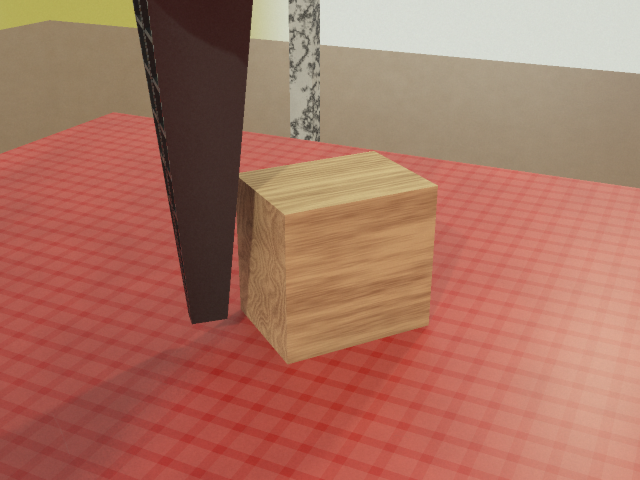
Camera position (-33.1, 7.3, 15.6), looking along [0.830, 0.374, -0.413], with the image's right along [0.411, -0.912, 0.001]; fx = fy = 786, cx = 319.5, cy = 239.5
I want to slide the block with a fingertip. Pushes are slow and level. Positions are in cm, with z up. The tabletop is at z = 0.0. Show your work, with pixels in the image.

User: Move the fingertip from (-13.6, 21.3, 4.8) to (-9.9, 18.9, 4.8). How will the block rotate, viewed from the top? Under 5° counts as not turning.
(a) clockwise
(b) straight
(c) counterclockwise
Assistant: Center of mass: (333, 251)
Path: (174, 241) to (288, 214)
The line of the push goes through the center of mass.
That leaves almost no lever to turn it.
Answer: b
